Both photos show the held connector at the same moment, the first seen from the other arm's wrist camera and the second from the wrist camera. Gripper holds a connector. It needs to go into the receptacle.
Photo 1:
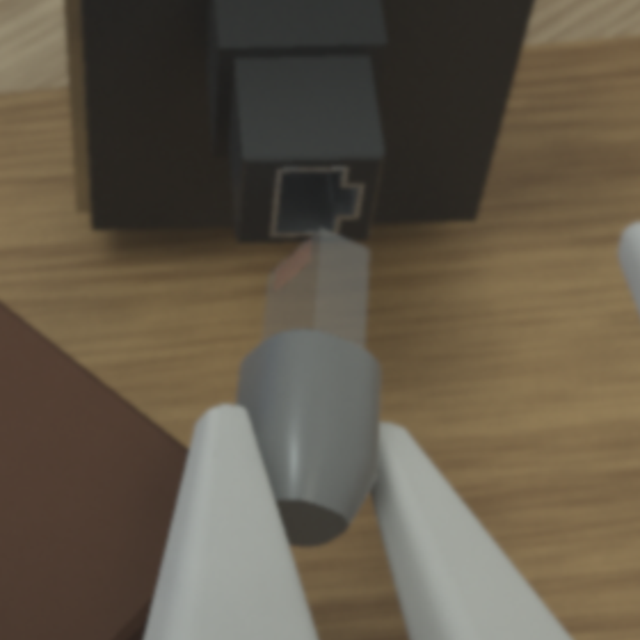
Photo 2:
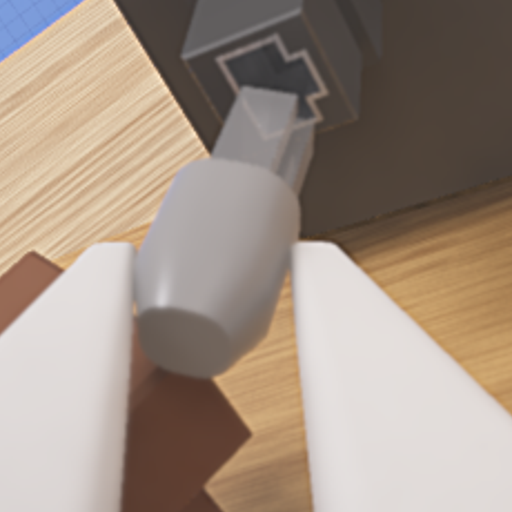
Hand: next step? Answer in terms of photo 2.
Swing the connector's back end 8° right and 4° towards the camera, pivoting on its tip. Turn it 28° counterclockwise, as seen from its back end. Shift the connector 0.7 mm left. Then slide it straight in.
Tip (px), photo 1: (318, 260)
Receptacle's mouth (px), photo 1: (308, 202)
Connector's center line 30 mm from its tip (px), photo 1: (300, 485)
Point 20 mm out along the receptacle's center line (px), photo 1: (324, 342)
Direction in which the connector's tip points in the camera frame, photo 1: [0.15, -0.77, 0.62]
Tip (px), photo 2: (269, 128)
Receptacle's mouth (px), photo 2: (270, 89)
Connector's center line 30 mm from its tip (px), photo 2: (197, 308)
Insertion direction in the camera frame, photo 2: [0.14, -0.64, 0.76]
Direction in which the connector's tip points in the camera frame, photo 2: [0.29, -0.66, 0.69]
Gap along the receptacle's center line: 8.3 mm
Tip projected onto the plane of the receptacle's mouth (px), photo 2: (275, 91)
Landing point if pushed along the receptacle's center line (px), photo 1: (311, 205)
